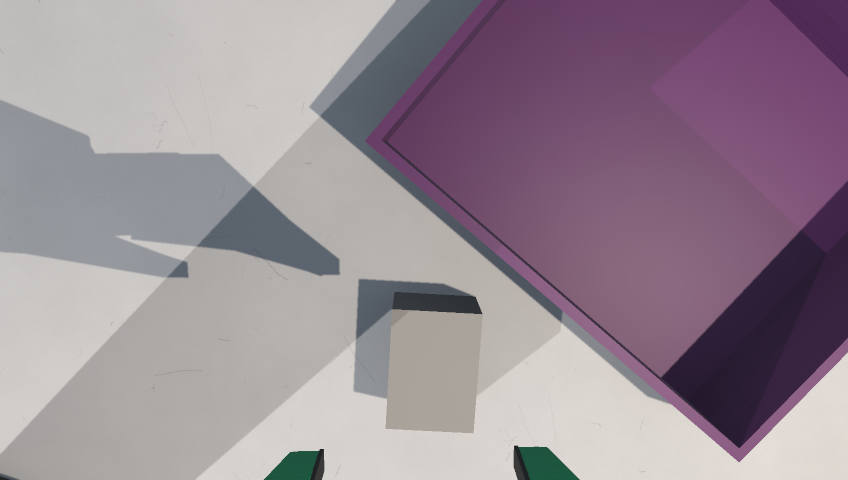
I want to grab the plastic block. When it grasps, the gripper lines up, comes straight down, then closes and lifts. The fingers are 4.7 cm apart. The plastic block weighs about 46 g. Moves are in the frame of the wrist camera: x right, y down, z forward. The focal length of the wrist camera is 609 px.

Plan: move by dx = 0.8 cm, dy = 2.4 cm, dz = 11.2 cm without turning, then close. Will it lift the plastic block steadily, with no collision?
No

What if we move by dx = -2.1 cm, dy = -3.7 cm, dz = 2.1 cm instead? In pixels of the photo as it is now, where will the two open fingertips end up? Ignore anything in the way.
[261, 302] and [427, 299]

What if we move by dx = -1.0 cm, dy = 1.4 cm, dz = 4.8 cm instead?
[318, 448] and [462, 446]

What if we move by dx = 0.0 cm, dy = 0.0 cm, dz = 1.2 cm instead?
[331, 442] and [506, 439]

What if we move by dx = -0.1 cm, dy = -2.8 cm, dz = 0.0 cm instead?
[319, 347] and [508, 344]
